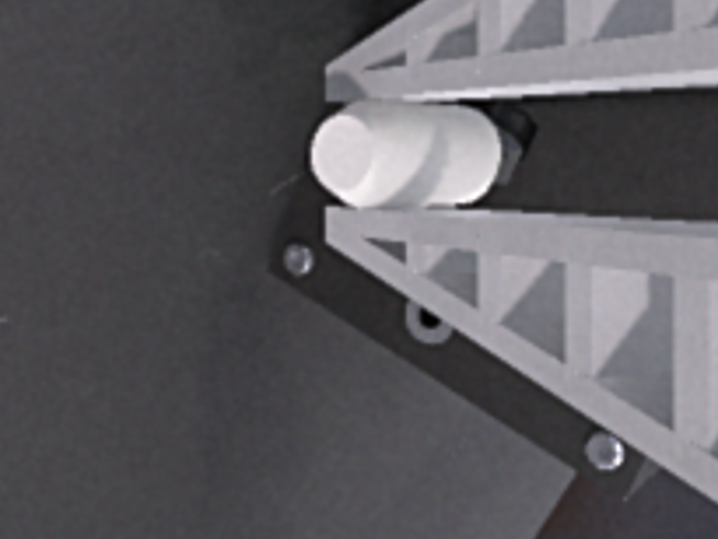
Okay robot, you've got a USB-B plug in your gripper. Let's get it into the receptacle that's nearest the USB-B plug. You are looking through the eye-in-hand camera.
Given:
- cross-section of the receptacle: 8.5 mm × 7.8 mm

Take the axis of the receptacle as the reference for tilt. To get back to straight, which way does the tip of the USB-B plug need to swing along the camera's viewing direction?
Away from the camera
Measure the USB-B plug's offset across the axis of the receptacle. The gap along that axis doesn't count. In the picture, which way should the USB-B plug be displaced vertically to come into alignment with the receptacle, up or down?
Up
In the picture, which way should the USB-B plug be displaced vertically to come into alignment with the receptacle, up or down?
Up
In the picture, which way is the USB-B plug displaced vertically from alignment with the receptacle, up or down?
Down
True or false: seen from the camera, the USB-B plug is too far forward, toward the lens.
False
